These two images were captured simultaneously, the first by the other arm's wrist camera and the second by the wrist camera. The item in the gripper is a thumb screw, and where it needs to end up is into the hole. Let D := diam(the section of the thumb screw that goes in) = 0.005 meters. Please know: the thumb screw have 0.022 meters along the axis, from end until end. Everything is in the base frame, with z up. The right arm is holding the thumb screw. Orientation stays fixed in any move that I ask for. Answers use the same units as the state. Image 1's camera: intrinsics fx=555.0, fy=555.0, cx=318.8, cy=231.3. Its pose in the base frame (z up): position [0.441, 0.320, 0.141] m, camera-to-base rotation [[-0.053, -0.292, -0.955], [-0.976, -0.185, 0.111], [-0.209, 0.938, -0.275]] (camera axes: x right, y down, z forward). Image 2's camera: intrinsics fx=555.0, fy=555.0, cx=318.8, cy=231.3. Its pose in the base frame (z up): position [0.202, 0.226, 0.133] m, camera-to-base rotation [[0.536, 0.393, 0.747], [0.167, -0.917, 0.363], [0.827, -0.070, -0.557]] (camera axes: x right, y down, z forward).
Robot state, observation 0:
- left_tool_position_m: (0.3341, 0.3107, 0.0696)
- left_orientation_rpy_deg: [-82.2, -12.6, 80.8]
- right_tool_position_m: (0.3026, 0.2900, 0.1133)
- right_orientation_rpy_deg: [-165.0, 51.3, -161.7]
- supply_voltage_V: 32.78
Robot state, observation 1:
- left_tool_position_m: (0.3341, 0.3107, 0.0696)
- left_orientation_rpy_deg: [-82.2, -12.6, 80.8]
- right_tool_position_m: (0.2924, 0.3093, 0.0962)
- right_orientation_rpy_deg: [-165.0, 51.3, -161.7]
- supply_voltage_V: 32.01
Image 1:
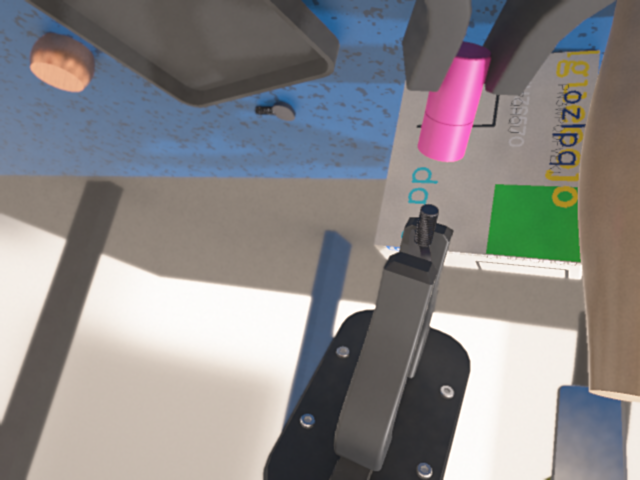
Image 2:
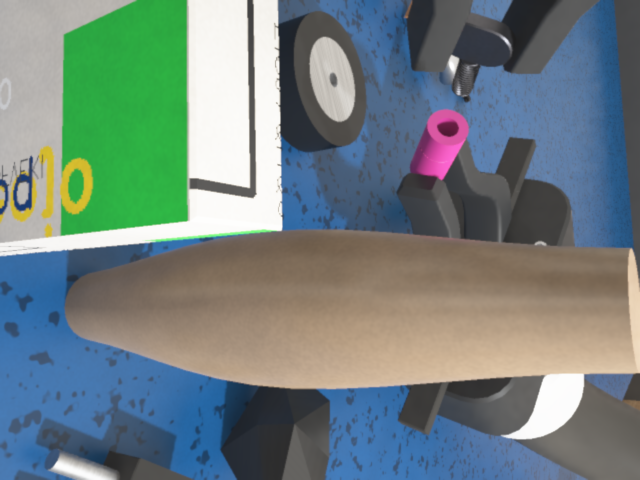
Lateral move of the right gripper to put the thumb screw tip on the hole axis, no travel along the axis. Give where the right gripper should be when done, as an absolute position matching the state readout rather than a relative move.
(0.2933, 0.3104, 0.0974)
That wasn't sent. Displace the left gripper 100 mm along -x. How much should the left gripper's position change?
(-0.1000, 0.0000, 0.0000)
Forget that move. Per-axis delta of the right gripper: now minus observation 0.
(-0.0102, 0.0193, -0.0171)
